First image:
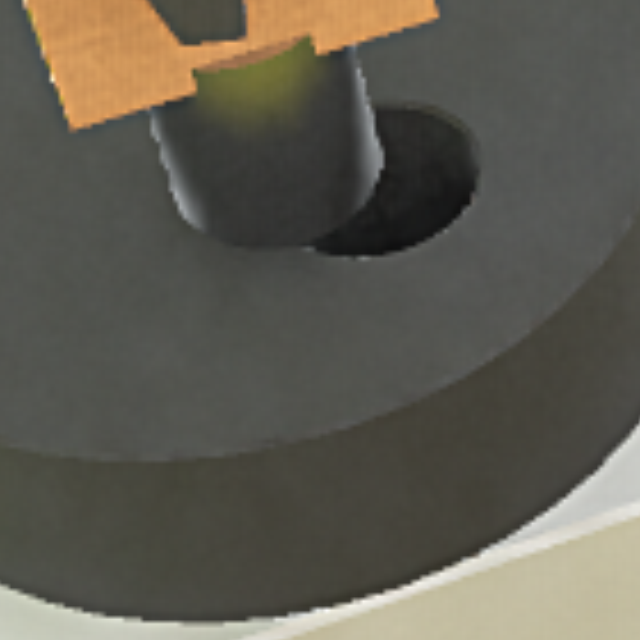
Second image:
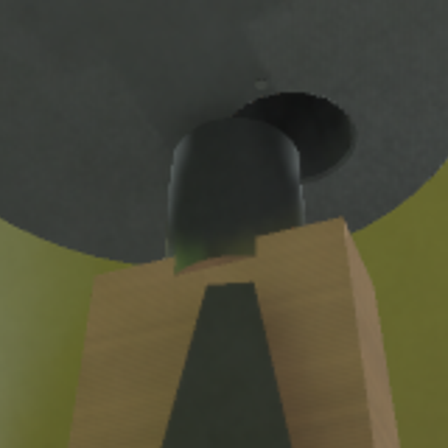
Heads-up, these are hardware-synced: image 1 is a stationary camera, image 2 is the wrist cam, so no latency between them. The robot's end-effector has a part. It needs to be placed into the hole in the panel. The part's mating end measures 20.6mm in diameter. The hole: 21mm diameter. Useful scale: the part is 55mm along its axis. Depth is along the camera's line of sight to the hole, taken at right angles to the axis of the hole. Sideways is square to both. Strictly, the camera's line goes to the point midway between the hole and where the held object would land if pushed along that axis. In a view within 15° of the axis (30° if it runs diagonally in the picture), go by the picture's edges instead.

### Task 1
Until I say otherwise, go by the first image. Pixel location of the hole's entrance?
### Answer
[373, 176]
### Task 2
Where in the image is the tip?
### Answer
[279, 178]
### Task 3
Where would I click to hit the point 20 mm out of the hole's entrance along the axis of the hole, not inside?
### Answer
[336, 34]
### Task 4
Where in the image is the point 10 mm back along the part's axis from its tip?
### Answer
[259, 107]
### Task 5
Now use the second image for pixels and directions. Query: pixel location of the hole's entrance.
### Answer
[289, 141]
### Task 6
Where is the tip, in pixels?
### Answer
[235, 159]
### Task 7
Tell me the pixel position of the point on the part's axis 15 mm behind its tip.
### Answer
[236, 237]
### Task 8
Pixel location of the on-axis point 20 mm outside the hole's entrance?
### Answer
[297, 245]
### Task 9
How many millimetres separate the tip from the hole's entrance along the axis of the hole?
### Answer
2.4 mm
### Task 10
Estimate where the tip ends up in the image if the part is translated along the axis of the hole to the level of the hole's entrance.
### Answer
[235, 148]
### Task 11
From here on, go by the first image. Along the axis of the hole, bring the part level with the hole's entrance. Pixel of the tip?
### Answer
[284, 194]
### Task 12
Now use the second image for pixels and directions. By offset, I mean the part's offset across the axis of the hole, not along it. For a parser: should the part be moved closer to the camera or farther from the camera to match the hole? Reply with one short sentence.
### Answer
It should be moved closer to the camera.
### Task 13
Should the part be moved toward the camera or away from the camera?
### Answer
toward the camera
